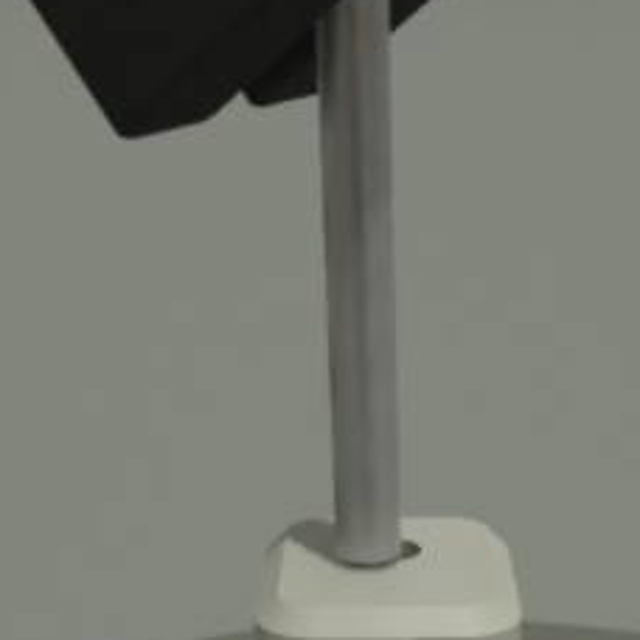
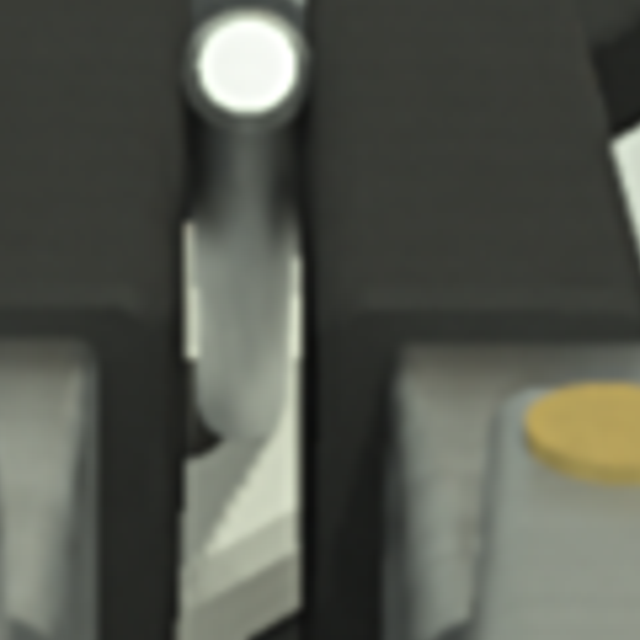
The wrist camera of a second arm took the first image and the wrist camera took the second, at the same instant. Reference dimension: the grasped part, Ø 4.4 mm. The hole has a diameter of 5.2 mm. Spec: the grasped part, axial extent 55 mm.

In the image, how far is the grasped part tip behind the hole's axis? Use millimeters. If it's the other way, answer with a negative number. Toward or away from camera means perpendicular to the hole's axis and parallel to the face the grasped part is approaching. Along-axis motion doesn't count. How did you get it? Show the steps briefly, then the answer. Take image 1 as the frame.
Tip at (368, 559), hole at (384, 549)
Gap along the axis ≈ 0.2 mm
Pushed straight in, it lands at (368, 562)
Its miss has a component of 12.8 px toward the viewer
Scale that way ≈ 4.69 px/mm
Offset = 12.8 / 4.69 = 2.7 mm
=> -2.7
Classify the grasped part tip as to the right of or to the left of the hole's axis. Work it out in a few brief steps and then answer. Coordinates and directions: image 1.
Tip at (368, 559), hole at (384, 549)
Gap along the axis ≈ 0.2 mm
Pushed straight in, it lands at (368, 562)
Its miss has a component of 15.3 px to the left
Scale that way ≈ 14.66 px/mm
Offset = 15.3 / 14.66 = 1.0 mm
=> Left
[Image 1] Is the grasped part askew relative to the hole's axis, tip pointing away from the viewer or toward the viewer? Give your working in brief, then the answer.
If it were straight, the grasped part would be seen about 71° from end-on
It's seen about 68° from end-on
Its rear end leans 71 - 68 = 3° toward the viewer, so its tip points away from the viewer
=> Away
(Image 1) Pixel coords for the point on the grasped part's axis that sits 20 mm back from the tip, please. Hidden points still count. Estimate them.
(359, 262)
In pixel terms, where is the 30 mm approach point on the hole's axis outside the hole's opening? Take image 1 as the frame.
(380, 93)
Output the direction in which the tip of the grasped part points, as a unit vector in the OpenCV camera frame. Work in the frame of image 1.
[0.01, 0.90, 0.43]
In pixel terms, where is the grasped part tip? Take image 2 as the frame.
(242, 398)
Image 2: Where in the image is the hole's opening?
(183, 408)
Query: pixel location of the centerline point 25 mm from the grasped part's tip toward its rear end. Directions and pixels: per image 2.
(244, 275)
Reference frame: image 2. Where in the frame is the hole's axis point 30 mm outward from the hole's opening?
(134, 265)
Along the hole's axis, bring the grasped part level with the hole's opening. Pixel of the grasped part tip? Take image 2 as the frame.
(242, 399)
